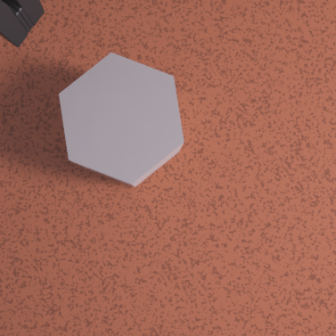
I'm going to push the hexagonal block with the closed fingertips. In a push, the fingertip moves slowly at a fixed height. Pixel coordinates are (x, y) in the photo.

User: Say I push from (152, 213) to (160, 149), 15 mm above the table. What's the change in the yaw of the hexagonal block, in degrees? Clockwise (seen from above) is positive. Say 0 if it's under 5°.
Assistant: -26
